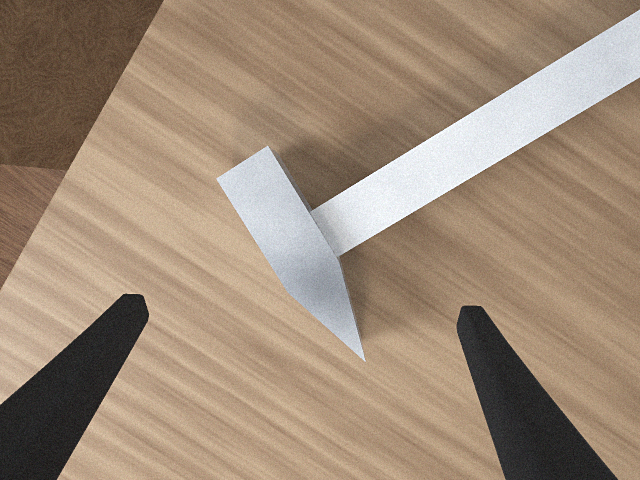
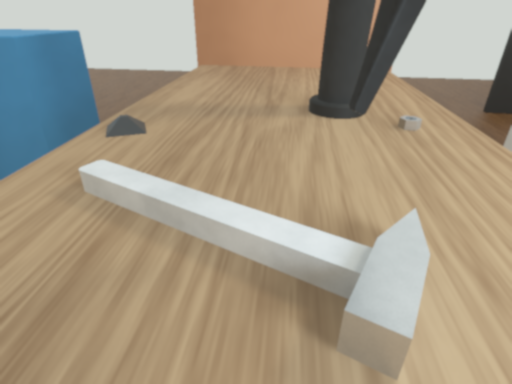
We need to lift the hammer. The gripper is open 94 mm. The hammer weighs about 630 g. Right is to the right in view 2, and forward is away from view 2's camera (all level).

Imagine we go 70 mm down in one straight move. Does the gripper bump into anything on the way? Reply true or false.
false
